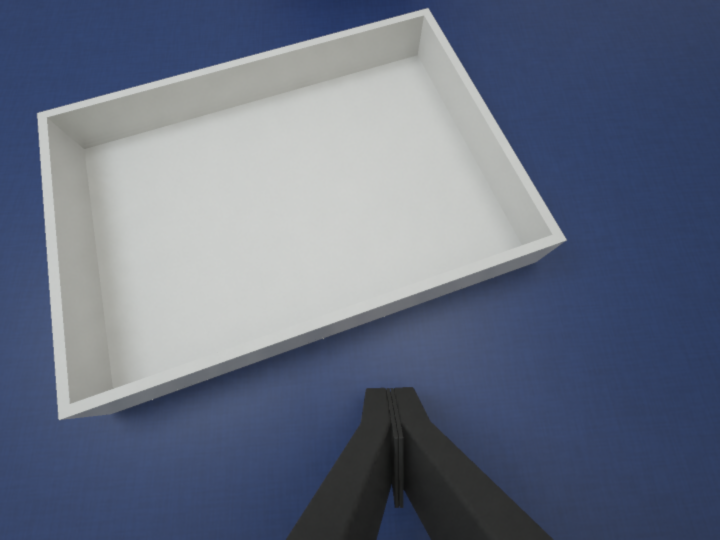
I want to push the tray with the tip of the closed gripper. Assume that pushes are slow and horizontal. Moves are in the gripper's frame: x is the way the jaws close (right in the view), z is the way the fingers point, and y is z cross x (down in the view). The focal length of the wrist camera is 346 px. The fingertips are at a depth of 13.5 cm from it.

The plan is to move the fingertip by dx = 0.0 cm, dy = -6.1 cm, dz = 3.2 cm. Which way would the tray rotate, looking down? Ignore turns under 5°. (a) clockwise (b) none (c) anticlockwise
c
